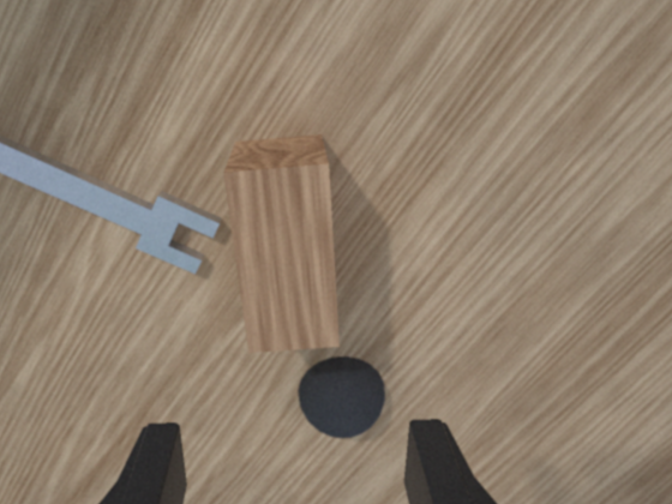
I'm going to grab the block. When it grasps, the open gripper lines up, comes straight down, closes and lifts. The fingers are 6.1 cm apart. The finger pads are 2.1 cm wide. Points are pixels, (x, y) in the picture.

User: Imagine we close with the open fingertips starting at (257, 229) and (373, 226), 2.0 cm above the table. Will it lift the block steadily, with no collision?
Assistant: No.
